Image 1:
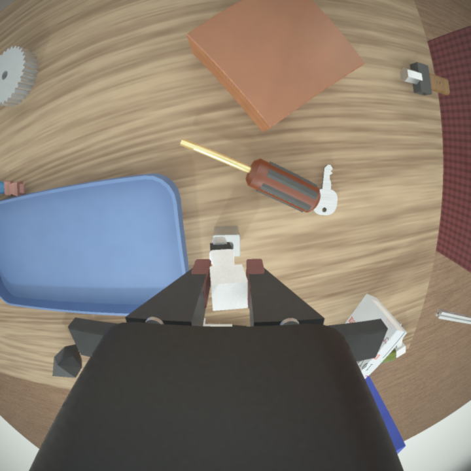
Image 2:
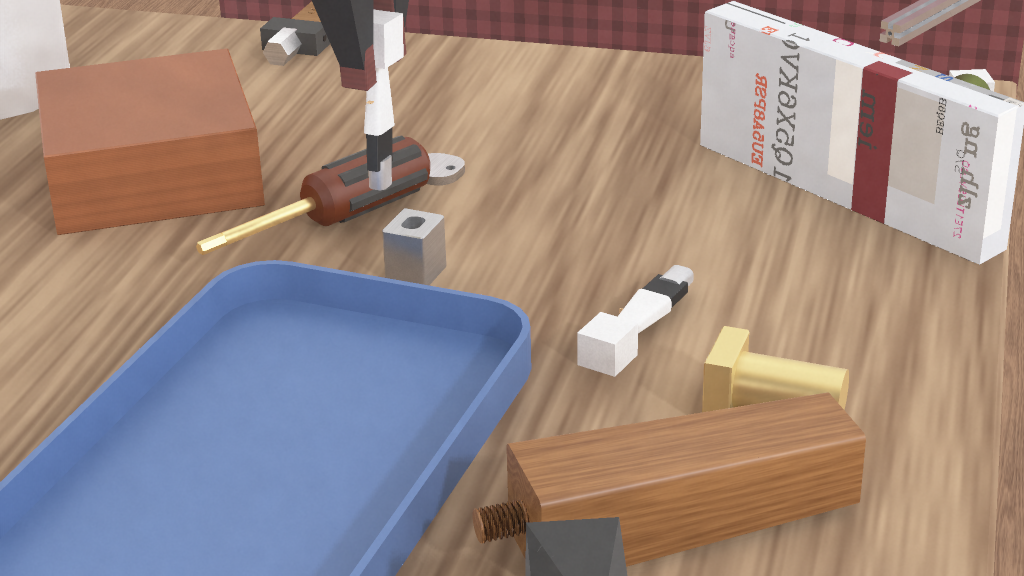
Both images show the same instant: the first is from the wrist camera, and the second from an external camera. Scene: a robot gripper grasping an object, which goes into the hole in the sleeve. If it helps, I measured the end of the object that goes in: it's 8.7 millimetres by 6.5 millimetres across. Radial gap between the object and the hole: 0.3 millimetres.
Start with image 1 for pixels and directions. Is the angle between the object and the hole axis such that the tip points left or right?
Left
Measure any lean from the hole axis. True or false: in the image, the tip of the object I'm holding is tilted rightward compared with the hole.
False
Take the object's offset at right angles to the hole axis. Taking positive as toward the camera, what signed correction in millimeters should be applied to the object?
-9 mm
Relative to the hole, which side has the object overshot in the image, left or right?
Left
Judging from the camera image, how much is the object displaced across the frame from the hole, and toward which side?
5 mm toward the left
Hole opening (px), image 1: (226, 246)
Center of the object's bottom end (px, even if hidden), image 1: (219, 241)
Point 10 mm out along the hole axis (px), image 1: (226, 252)
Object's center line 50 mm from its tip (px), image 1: (227, 282)
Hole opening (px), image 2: (413, 222)
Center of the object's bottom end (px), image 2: (380, 185)
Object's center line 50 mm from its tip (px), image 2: (377, 47)
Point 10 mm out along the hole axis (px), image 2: (411, 197)
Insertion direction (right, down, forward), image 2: [0.02, 0.86, 0.50]
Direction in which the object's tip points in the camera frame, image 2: [-0.01, 0.90, 0.43]
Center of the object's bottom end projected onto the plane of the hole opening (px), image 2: (383, 223)
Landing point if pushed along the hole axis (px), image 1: (219, 233)
